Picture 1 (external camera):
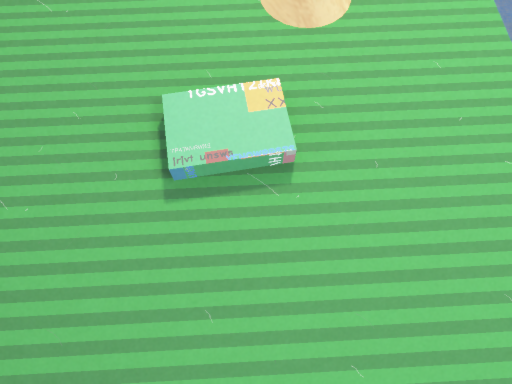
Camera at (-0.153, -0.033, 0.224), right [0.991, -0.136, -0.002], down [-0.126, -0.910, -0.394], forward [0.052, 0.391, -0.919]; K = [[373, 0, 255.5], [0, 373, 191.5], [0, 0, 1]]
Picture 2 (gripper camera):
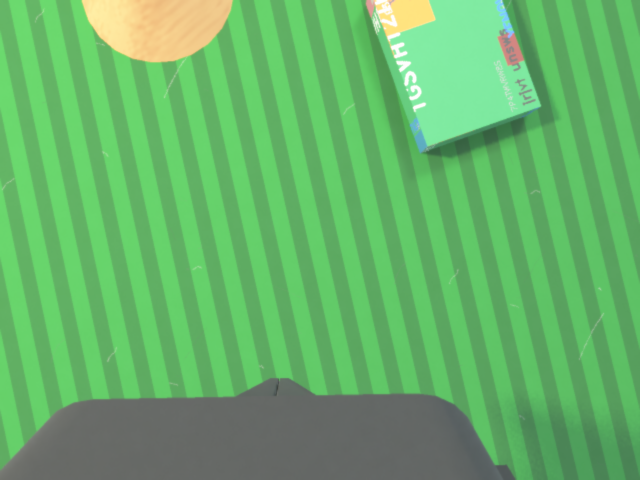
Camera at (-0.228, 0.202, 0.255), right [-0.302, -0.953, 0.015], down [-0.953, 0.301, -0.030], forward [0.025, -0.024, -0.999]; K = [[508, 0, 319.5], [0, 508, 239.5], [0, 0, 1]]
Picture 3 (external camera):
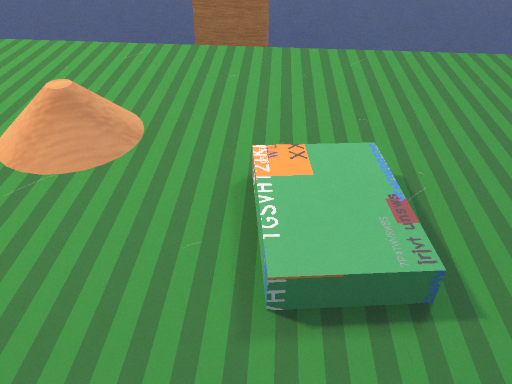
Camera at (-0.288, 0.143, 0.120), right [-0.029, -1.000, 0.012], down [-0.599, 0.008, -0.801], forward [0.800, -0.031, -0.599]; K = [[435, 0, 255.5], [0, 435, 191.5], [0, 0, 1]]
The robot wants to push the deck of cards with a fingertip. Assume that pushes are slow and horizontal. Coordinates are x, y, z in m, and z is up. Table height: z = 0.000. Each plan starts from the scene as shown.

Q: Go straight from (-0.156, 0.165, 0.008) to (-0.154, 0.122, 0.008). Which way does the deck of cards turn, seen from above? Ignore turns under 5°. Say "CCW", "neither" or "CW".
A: neither

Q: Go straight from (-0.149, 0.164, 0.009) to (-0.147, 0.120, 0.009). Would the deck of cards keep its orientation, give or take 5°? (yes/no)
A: no

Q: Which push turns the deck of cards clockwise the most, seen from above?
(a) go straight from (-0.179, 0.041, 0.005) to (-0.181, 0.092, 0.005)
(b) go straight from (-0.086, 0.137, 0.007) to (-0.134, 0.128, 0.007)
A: (a)
